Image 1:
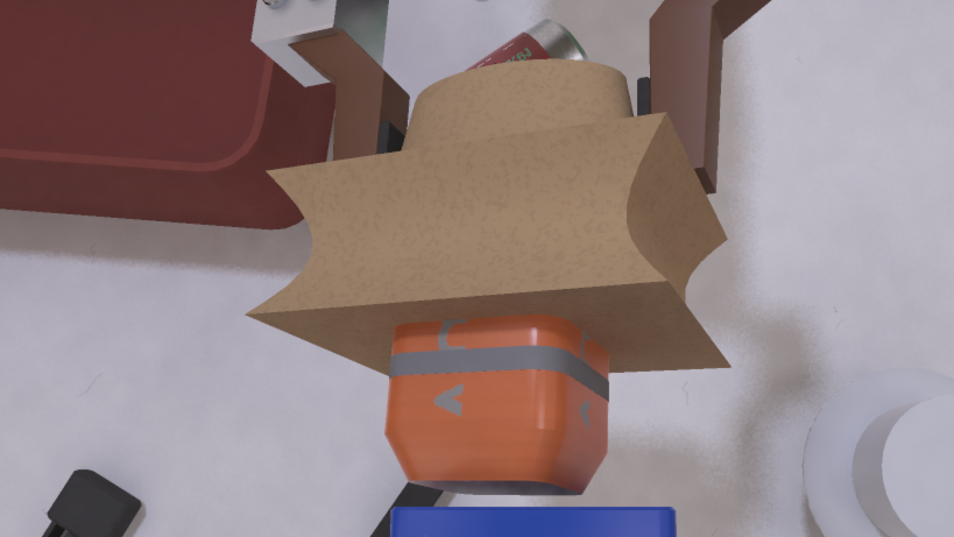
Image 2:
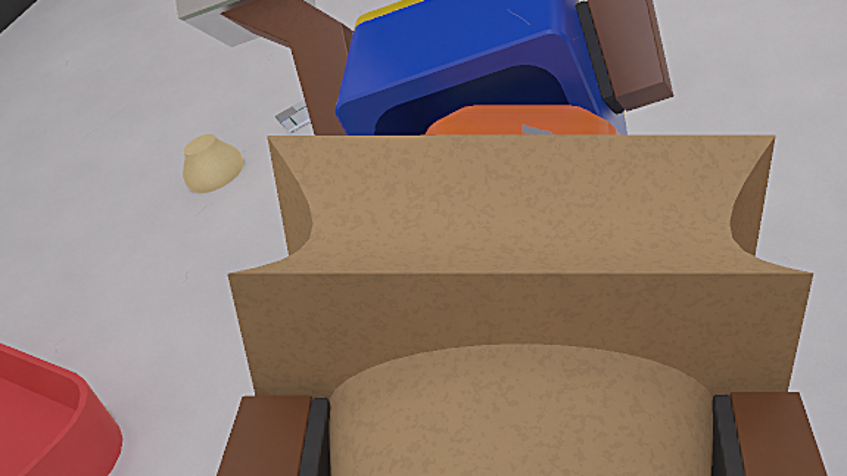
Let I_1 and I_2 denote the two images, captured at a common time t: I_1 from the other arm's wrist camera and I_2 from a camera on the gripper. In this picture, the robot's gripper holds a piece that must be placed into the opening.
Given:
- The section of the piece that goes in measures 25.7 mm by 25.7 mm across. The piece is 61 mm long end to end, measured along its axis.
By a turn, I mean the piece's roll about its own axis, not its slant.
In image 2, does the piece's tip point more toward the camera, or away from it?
away
